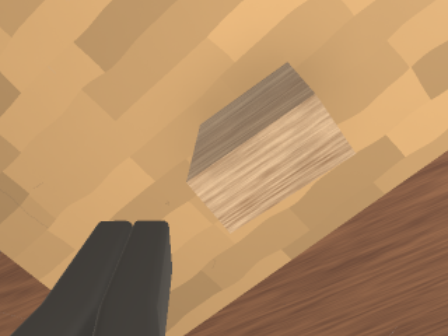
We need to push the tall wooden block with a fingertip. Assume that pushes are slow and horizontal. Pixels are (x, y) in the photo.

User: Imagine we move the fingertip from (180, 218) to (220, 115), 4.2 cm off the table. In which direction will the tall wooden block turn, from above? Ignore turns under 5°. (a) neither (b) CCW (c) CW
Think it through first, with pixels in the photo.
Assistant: In the photo, it goes mostly up.
The center of mass is at (262, 136).
The push's line passes left of the center of mass.
Pushing up, left of the center of mass, turns it clockwise.
Answer: c
